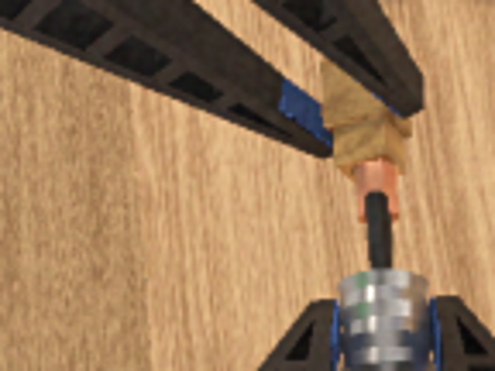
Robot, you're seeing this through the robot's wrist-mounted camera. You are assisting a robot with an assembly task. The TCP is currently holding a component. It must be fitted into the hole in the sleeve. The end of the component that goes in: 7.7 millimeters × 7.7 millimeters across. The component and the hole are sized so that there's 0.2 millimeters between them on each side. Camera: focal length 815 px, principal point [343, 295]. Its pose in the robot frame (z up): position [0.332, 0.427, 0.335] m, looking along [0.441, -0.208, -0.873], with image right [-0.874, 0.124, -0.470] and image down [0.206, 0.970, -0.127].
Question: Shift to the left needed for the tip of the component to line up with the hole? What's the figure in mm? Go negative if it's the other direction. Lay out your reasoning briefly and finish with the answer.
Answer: Tip at [375, 168], hole at [370, 170]
Gap along the axis ≈ 3.0 mm
Pushed straight in, it lands at [374, 154]
Its miss has a component of 5.0 px to the right
Scale that way ≈ 5.02 px/mm
Offset = 5.0 / 5.02 = 1.0 mm
Final answer: 1.0
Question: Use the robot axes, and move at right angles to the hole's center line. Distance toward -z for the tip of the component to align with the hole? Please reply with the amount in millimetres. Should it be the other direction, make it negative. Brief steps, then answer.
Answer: Move to the right ≈ -1.0 mm, along [-0.90, 0.08, -0.42]
Move further from the camera ≈ 7.4 mm, along [0.43, 0.06, -0.90]
z: -1.0 × -0.42 + 7.4 × -0.9 = -6.2 mm
Final answer: 6.2
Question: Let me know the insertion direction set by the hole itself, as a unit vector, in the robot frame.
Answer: [-0.04, -1.00, -0.09]
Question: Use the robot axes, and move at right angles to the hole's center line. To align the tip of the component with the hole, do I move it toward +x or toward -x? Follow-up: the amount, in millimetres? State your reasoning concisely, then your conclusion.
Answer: Move to the right ≈ -1.0 mm, along [-0.90, 0.08, -0.42]
Move further from the camera ≈ 7.4 mm, along [0.43, 0.06, -0.90]
x: -1.0 × -0.9 + 7.4 × 0.43 = 4.1 mm
Final answer: +x, 4.1 mm
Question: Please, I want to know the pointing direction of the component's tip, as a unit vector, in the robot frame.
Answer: [-0.04, -1.00, -0.09]
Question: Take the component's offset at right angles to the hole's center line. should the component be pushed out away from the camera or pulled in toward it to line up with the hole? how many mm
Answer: pushed out away from the camera, 7.4 mm
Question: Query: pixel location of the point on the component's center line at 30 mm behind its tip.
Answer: [384, 318]
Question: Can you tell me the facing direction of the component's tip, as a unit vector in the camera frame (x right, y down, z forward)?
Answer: [-0.04, -0.96, 0.26]
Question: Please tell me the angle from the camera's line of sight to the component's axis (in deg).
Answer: 66 degrees
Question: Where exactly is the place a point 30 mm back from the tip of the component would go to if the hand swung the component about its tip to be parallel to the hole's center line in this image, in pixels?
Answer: [384, 318]
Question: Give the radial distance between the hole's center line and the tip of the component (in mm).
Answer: 7.5 mm
